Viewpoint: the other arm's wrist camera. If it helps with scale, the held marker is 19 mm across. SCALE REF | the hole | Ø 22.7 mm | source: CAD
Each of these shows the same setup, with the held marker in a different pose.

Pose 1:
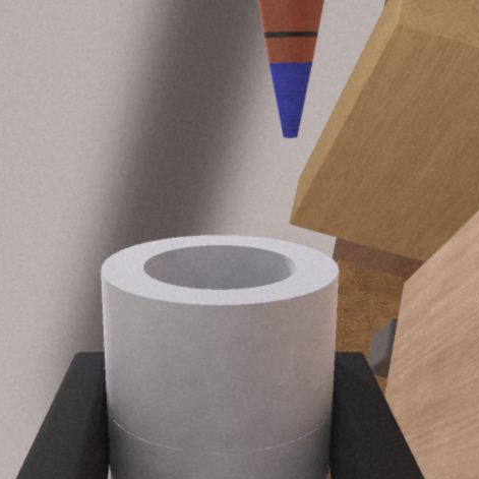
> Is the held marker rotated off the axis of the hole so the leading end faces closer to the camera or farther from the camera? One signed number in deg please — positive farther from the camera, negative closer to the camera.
-3
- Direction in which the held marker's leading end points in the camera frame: [0.02, 0.96, 0.27]

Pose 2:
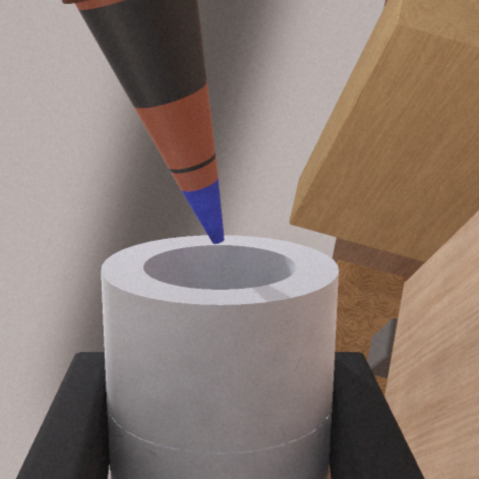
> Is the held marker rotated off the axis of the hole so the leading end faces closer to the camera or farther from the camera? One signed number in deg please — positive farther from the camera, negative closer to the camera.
9
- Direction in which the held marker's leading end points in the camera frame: [0.29, 0.85, 0.45]

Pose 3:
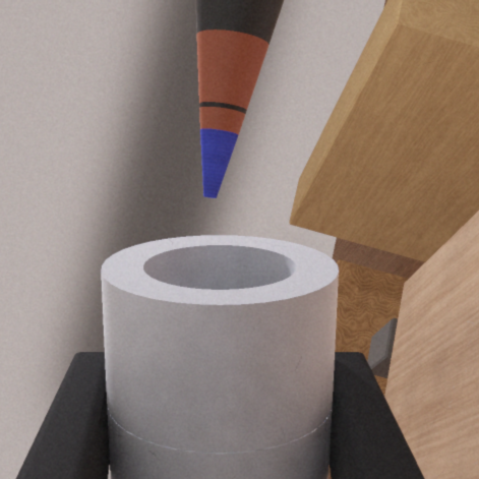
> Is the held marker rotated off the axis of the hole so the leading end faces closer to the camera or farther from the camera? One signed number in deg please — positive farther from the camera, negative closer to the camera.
-16
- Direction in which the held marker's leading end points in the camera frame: [-0.14, 0.99, 0.05]

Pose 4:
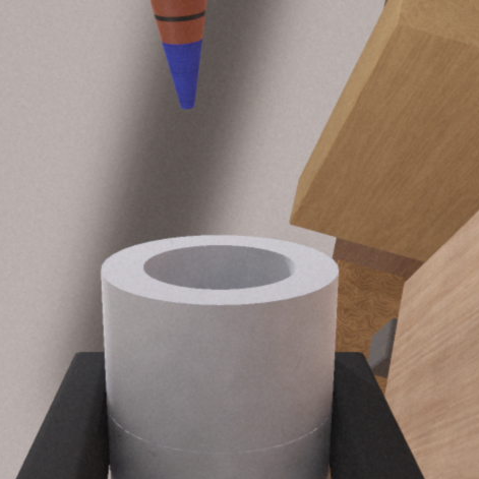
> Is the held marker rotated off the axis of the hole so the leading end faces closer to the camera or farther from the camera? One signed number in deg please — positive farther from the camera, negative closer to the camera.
12
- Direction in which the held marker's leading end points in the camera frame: [0.06, 0.85, 0.52]

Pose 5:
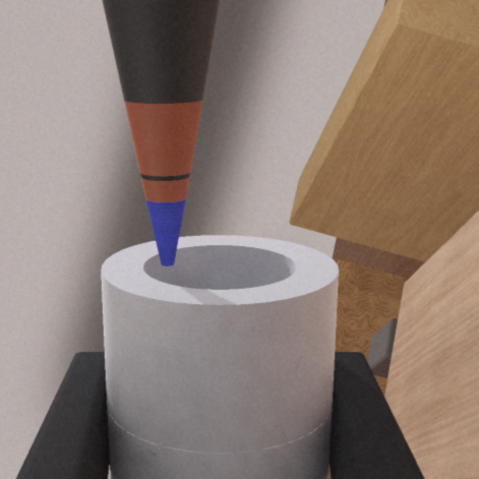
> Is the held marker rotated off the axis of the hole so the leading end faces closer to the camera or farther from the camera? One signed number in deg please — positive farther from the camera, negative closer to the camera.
0
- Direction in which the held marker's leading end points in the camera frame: [0.01, 0.95, 0.31]
